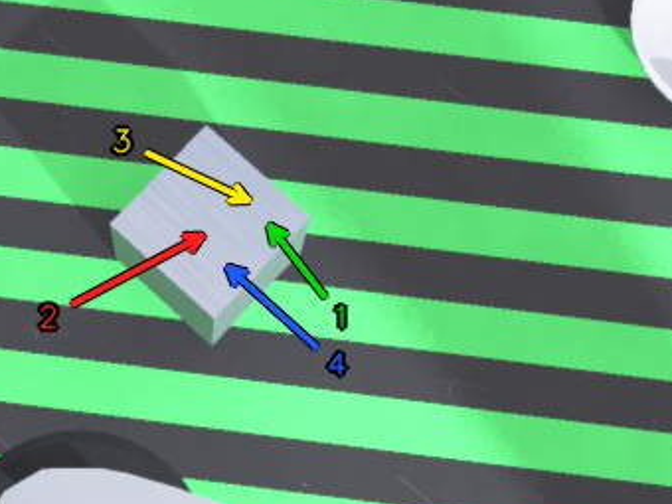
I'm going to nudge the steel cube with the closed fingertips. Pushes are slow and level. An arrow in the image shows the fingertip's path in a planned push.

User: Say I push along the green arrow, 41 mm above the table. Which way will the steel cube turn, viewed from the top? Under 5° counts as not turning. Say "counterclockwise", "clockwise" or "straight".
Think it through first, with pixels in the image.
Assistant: The push goes from (324, 295) to (270, 226).
In the image, it goes mostly up.
The center of mass is at (209, 238). Projected to the push's height, it's at (209, 229).
The push's line passes right of the center of mass.
Pushing up, right of the center of mass, turns it counterclockwise.
Answer: counterclockwise
